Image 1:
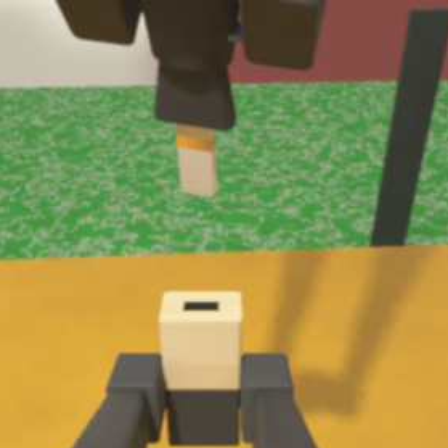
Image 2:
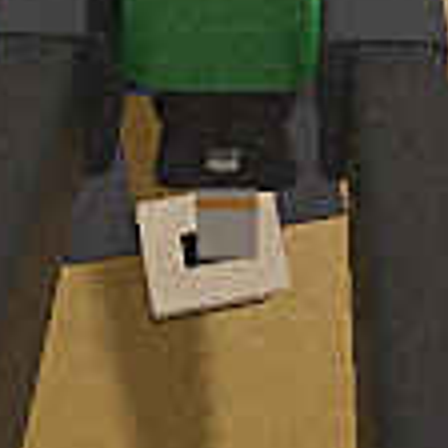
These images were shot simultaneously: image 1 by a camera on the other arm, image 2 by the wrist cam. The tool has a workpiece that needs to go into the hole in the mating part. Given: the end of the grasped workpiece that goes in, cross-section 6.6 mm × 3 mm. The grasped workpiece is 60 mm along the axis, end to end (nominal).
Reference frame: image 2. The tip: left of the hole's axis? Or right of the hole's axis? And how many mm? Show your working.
Tip at [228, 247], hole at [213, 245]
Gap along the axis ≈ 25.2 mm
Pushed straight in, it lands at [216, 265]
Its miss has a component of 3.1 px right
Scale that way ≈ 7.72 px/mm
Offset = 3.1 / 7.72 = 0.4 mm
=> 0.4 mm right
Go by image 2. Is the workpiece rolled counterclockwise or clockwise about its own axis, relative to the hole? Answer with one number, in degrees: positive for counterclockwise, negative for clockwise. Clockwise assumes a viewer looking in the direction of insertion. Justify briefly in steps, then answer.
Across its tip, its midline runs from [199, 247] to [257, 248]
Matched to the hole, that would run from [199, 253] to [257, 242]
So it's rolled about 13° clockwise
=> -13
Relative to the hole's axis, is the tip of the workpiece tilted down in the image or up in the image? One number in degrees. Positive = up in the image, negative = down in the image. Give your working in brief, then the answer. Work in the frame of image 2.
Tip at [228, 247]
30 mm back along its center line: [222, 95]
If it were straight, that would be at [248, 218]
The difference has a component of 127.6 px up in the image
At about 10.39 px/mm, that's 127.6 / 10.39 = 12.3 mm
Its back end leans asin(12.3 / 30) = 24° that way, so its tip points down in the image
=> -24
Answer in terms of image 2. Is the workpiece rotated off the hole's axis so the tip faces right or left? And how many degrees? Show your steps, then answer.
Tip at [228, 247]
30 mm back along its center line: [222, 95]
If it were straight, that would be at [248, 218]
The difference has a component of 25.1 px left
At about 10.47 px/mm, that's 25.1 / 10.47 = 2.4 mm
Its back end leans asin(2.4 / 30) = 5° that way, so its tip points right
=> 5° right
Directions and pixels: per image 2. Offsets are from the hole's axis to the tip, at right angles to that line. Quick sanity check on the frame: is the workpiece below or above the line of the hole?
Below
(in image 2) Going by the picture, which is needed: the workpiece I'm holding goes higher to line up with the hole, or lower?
higher
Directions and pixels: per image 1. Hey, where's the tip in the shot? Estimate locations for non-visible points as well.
[199, 189]
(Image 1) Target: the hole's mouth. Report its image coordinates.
[201, 306]
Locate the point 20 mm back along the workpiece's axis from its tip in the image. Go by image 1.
[194, 100]
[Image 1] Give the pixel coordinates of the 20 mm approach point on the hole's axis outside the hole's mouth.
[198, 218]
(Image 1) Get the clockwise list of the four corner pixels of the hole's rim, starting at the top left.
[185, 302], [218, 302], [218, 310], [184, 310]
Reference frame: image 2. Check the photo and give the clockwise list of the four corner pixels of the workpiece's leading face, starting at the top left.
[200, 235], [258, 236], [257, 260], [198, 258]
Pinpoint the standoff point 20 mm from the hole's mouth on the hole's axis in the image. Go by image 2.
[222, 230]
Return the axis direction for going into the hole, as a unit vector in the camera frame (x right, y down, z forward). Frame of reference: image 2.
[-0.11, 0.21, 0.97]
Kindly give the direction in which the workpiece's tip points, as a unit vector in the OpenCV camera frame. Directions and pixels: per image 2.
[-0.02, 0.59, 0.81]
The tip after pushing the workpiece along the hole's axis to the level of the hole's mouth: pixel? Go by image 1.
[202, 301]
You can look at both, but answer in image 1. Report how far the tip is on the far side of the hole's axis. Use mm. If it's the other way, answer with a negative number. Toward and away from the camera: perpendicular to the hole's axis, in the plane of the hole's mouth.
2.5
